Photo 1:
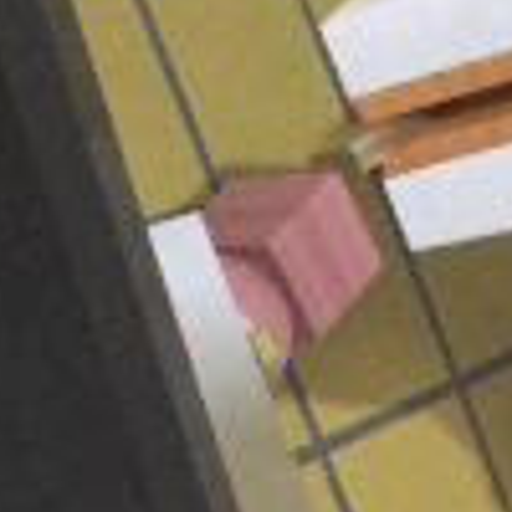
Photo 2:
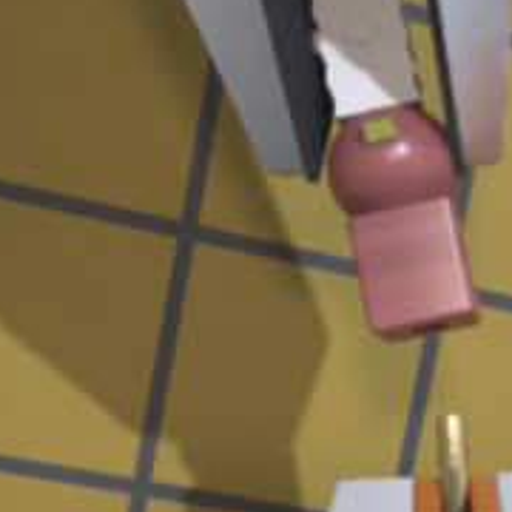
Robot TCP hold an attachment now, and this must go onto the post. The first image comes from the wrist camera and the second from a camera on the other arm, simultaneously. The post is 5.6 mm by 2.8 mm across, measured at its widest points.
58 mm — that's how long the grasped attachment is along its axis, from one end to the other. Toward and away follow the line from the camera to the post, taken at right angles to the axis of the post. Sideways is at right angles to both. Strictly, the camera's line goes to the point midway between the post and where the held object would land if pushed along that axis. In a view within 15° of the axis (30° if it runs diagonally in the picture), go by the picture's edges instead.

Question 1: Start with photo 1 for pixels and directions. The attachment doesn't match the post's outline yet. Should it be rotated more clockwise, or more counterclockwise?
It should be rotated more counterclockwise.
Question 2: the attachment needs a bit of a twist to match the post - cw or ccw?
ccw
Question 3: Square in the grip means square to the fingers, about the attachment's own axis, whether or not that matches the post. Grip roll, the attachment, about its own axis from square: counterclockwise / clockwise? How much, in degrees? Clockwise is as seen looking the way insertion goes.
counterclockwise, 4°
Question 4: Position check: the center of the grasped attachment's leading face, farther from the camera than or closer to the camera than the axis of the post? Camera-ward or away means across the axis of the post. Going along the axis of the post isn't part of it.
closer
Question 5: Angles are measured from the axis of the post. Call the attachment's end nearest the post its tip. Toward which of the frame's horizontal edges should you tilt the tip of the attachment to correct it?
Toward the bottom edge
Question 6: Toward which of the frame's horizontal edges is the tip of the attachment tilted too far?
Toward the top edge
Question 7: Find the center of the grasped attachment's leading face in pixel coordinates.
[306, 221]
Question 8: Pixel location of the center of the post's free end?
[334, 166]
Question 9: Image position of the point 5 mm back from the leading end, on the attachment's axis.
[273, 257]
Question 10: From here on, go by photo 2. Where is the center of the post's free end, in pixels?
[451, 418]
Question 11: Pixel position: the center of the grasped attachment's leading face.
[428, 328]
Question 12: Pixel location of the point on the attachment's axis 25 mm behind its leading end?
[371, 60]
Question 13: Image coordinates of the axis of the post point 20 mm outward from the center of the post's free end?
[440, 204]
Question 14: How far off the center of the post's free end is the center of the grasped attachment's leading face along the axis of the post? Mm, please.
8 mm
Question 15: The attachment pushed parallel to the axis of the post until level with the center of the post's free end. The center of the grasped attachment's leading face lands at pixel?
[433, 417]
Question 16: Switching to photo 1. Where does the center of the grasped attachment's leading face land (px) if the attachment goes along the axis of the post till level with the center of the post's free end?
[364, 179]
